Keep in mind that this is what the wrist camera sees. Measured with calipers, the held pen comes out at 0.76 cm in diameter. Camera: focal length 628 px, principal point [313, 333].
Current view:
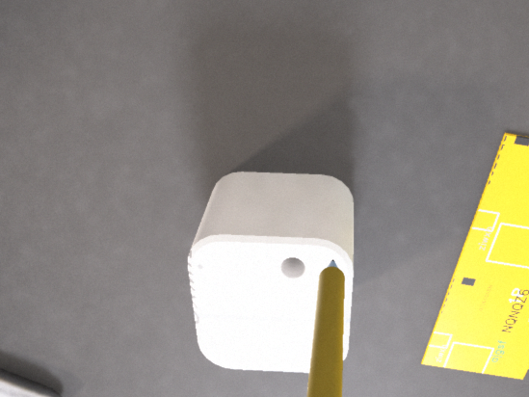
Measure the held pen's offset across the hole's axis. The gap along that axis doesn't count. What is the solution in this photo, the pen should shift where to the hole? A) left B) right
A
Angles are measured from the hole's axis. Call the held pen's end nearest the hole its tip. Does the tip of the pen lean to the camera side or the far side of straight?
It leans to the far side, by 6°.
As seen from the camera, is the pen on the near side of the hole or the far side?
near
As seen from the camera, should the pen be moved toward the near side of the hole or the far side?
far
